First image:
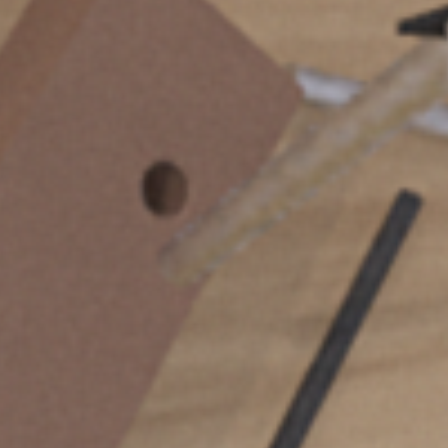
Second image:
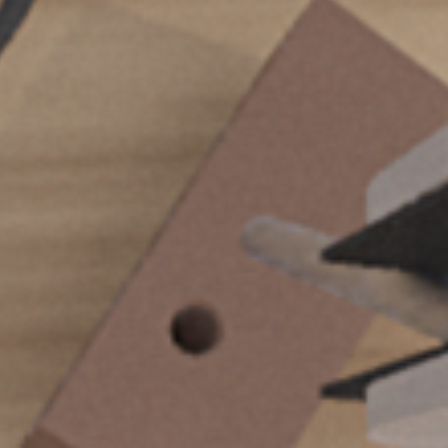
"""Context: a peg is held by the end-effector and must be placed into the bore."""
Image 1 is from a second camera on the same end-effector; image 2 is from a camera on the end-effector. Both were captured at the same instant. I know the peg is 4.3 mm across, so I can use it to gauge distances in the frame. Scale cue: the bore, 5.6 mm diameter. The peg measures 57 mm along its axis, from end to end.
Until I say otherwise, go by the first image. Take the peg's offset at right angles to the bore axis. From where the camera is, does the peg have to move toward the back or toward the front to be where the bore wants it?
back

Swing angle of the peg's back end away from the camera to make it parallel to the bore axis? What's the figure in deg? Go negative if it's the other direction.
-4

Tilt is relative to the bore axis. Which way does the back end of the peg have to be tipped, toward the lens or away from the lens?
Toward the lens

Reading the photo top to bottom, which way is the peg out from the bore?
Toward the bottom

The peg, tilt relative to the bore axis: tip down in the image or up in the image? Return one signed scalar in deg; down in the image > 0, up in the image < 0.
23

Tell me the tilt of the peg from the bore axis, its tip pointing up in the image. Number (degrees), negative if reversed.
-23
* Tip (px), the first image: (177, 264)
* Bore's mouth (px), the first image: (168, 189)
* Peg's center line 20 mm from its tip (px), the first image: (315, 159)
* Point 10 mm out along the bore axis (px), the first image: (229, 181)
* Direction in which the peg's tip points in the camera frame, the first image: [-0.49, 0.39, 0.78]
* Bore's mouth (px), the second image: (195, 329)
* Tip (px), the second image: (261, 238)
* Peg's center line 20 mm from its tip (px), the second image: (323, 261)
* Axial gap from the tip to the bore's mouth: 8.4 mm
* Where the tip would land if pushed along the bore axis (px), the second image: (235, 261)
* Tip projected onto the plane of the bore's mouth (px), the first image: (128, 266)

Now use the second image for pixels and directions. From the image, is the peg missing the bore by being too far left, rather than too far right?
No

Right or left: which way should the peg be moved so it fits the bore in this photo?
left
